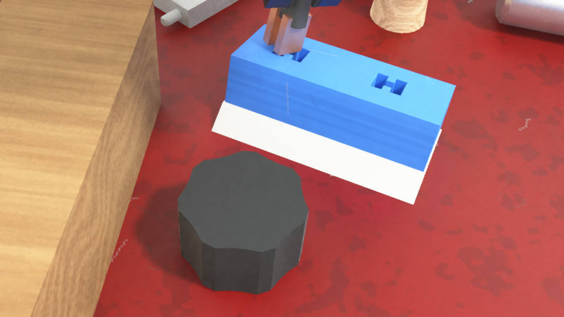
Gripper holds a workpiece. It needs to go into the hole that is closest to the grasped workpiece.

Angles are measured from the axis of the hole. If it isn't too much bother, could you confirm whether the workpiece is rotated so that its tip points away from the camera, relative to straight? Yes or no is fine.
Yes
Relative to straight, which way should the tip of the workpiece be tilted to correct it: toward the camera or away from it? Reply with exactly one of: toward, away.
toward
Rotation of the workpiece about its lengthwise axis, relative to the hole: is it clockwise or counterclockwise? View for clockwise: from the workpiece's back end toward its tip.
Clockwise
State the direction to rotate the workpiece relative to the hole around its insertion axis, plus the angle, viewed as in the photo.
counterclockwise, 32°
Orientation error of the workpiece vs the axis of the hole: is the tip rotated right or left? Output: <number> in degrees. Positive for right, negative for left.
-5
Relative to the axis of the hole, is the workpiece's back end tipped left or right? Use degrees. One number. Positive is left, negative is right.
-5
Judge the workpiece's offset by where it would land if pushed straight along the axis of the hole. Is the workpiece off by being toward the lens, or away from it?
Away from the lens, 1 mm.
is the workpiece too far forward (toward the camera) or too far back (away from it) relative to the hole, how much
too far back, 1 mm
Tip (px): (281, 46)
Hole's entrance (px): (291, 51)
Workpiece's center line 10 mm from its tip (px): (289, 19)
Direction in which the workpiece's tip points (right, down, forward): [-0.24, 0.73, 0.64]
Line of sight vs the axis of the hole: 63 deg
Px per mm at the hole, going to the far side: 1.4
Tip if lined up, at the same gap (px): (291, 49)
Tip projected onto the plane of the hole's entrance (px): (281, 48)
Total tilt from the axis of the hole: 7 deg
